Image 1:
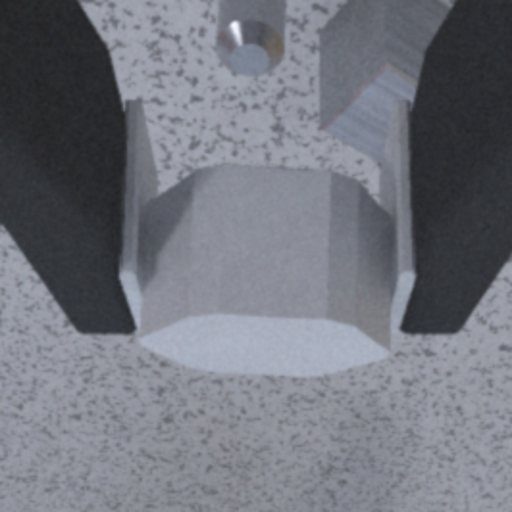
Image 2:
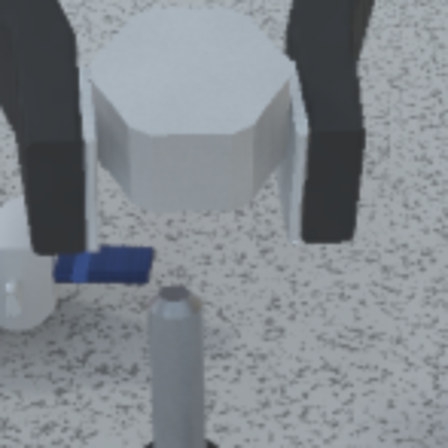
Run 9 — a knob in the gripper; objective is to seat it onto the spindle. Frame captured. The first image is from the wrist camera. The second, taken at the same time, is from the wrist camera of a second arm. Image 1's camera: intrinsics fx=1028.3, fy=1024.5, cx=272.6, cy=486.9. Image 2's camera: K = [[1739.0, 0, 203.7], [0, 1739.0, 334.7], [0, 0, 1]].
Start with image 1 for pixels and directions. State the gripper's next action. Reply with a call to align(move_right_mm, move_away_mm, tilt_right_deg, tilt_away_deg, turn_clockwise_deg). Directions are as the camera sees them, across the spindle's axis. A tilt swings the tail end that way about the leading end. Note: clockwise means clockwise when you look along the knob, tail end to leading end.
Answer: align(-2.9, 0.1, 0, -19, 0)
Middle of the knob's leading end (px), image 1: [269, 213]
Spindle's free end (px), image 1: [249, 59]
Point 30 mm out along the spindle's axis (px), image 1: [239, 267]
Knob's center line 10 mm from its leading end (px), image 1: [266, 304]
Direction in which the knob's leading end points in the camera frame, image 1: [0.04, -0.99, 0.12]
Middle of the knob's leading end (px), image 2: [191, 149]
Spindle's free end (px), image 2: [174, 293]
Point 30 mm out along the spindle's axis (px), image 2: [168, 101]
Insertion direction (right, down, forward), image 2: [0.02, 0.84, 0.54]
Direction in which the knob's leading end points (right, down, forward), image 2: [0.00, 0.62, 0.78]
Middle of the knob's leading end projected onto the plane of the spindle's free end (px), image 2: [195, 292]
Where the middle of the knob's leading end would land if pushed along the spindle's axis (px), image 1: [275, 60]
